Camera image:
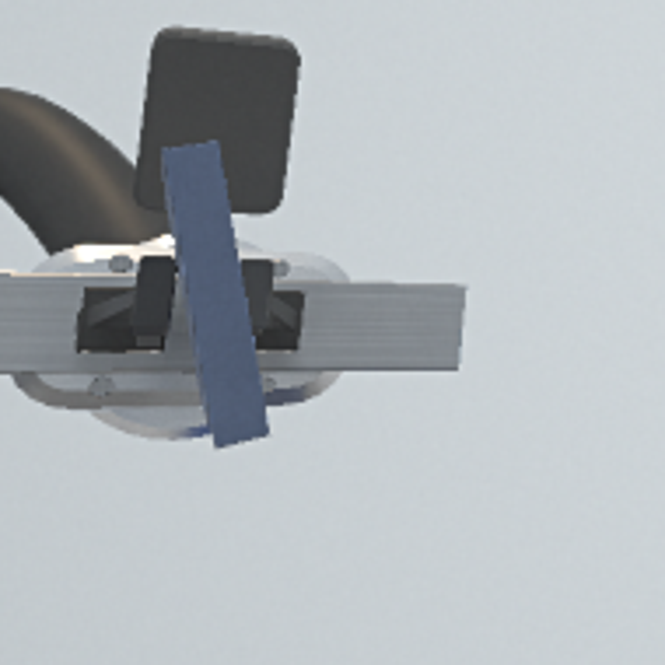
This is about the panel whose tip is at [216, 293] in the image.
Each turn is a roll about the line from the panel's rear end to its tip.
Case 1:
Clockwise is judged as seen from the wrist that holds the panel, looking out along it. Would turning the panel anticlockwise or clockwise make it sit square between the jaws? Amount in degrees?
15° anticlockwise
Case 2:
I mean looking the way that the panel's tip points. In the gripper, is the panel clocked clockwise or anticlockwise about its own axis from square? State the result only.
Clockwise
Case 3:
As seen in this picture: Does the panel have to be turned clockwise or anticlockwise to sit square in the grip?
Clockwise
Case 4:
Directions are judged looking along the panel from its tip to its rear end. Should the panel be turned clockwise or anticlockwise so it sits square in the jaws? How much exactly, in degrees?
15° clockwise
